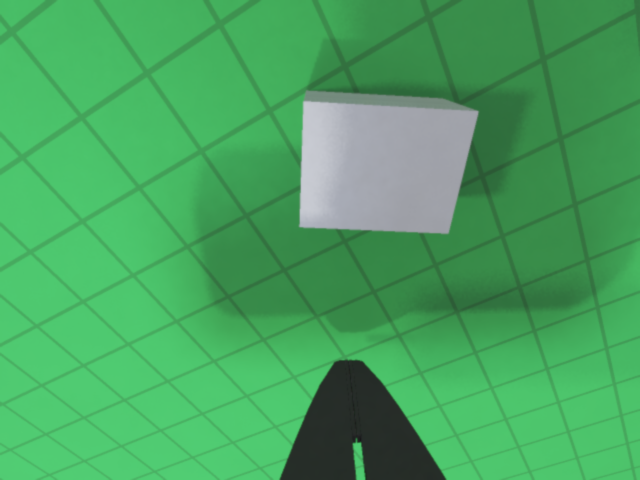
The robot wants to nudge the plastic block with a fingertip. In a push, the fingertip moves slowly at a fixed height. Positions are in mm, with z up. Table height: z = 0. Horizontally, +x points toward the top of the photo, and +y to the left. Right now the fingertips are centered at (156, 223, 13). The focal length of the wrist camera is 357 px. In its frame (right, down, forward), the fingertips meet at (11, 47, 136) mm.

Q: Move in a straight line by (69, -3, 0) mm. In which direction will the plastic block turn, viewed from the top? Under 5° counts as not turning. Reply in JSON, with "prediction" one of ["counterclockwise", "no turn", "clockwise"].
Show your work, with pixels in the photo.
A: The push goes from (348, 363) to (368, 191).
In the photo, it goes mostly up.
The center of mass is at (374, 159).
The push's line passes through the center of mass.
Pushing up, through the center of mass, slides it with almost no turn.
Answer: {"prediction": "no turn"}
